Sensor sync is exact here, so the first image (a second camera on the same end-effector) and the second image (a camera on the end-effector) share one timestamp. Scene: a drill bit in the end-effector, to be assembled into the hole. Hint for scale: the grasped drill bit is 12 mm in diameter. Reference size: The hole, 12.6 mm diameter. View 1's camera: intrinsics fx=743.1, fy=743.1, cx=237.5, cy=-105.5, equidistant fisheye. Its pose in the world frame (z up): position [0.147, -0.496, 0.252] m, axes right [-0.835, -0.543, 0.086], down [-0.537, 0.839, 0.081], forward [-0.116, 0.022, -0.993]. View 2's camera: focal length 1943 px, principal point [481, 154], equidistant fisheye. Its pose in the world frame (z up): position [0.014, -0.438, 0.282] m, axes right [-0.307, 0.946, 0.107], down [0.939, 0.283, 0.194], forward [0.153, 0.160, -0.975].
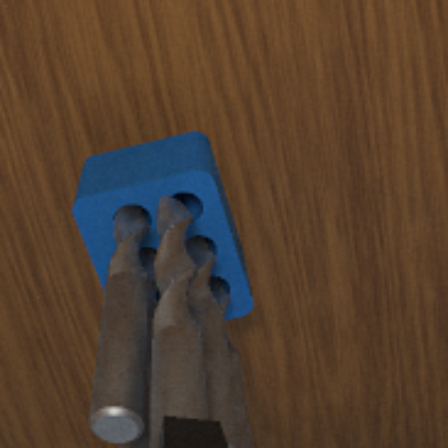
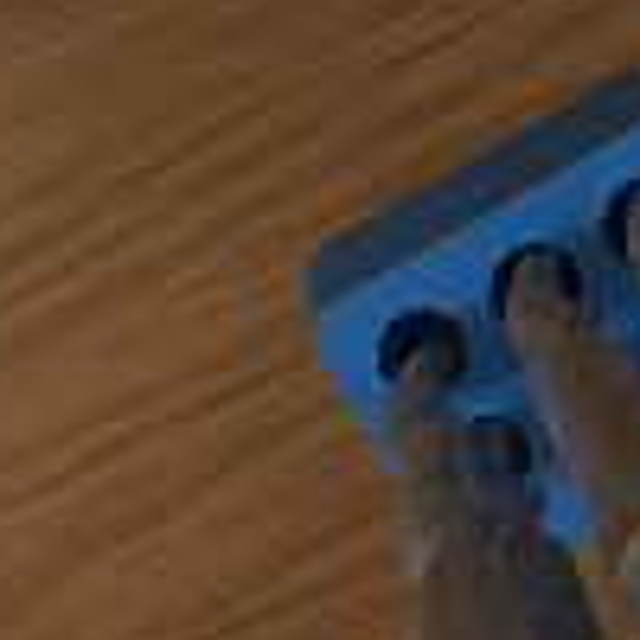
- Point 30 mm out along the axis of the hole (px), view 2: [442, 427]
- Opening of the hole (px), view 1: [184, 208]
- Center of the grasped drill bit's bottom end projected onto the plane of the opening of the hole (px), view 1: [174, 204]
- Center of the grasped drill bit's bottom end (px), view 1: [174, 207]
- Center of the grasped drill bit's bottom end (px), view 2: [418, 381]
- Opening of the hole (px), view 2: [422, 353]
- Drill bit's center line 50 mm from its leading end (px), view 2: [449, 523]
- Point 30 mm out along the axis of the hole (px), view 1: [186, 256]

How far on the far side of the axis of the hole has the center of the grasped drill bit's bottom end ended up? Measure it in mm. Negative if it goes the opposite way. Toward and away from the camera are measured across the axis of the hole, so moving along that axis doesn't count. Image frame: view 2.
3.0

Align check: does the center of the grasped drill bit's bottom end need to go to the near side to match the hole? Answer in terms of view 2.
Yes
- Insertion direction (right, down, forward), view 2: [-0.11, -0.19, 0.98]
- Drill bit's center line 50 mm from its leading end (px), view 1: [176, 293]
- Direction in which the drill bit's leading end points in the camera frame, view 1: [-0.08, -0.07, 0.99]
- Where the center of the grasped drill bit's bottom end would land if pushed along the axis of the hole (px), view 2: [417, 376]

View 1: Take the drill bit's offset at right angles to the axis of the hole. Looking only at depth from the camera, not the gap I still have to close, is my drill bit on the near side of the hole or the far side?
It's on the near side.

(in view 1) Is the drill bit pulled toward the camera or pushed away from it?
pulled

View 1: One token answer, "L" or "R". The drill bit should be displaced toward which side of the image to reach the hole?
R

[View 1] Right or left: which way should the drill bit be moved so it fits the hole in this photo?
right
